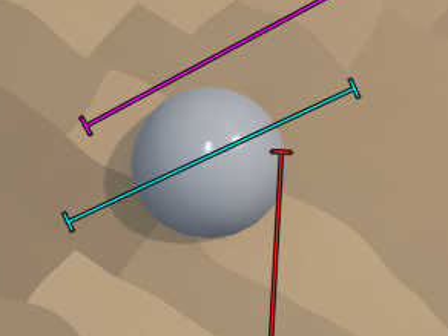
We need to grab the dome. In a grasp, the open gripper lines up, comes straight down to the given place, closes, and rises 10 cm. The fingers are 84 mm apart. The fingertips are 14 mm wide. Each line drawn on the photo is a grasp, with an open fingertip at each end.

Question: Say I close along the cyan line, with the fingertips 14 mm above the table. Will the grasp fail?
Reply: Yes.
